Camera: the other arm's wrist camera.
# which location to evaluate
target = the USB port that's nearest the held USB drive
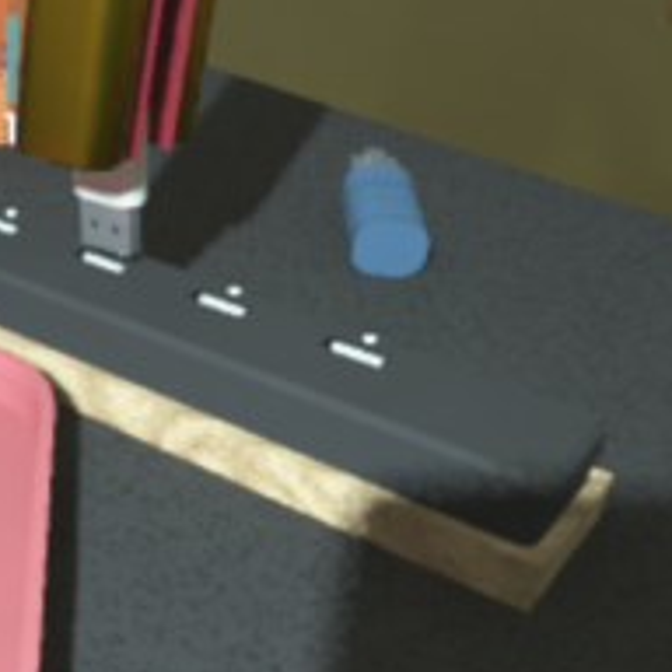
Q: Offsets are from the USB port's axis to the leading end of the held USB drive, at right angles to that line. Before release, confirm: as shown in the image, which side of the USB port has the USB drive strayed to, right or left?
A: Right
